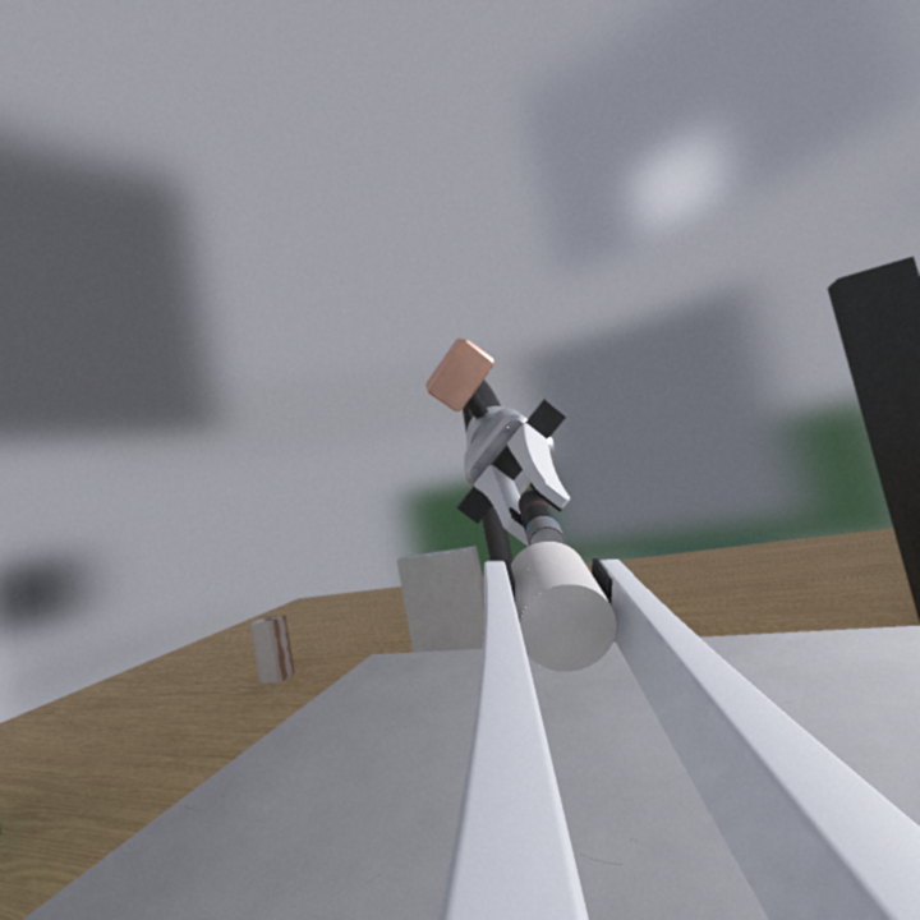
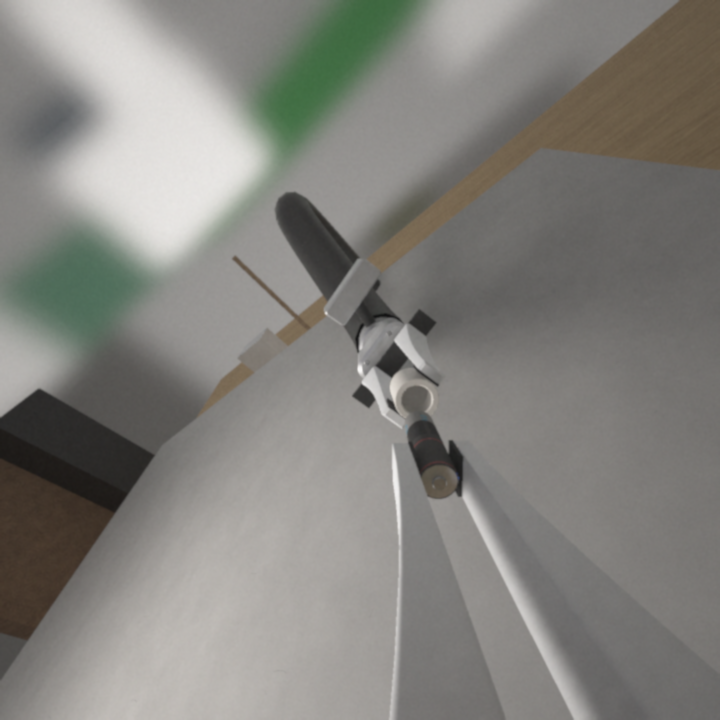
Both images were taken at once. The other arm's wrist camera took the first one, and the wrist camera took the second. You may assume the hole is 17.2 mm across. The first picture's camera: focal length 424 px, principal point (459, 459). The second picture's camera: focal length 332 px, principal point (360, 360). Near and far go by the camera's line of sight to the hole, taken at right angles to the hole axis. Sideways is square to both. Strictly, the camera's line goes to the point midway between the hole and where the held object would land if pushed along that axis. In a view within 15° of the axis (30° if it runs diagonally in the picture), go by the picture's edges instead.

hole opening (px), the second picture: (417, 400)
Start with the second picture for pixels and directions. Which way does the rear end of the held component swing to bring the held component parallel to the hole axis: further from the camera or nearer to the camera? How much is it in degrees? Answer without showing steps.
1° nearer
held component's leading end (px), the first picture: (547, 544)
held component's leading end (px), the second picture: (418, 423)
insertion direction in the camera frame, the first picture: [0.00, 0.20, -0.98]
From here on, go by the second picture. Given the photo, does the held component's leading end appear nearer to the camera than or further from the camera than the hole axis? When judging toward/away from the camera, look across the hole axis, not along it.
further
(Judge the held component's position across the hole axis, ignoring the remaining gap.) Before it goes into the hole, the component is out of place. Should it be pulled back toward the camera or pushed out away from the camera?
Pulled back
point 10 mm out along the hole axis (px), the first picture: (541, 564)
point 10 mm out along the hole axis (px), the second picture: (420, 405)
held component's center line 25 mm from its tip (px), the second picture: (426, 447)
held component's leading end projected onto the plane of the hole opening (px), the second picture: (410, 406)
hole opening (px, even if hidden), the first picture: (546, 577)
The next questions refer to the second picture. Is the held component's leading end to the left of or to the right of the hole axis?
left
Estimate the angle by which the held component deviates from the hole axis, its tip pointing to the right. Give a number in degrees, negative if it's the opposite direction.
+3
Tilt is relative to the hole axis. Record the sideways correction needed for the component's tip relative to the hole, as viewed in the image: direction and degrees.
Left, 3°
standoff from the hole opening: 26.0 mm
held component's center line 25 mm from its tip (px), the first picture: (538, 521)
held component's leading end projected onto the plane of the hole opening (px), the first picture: (563, 576)
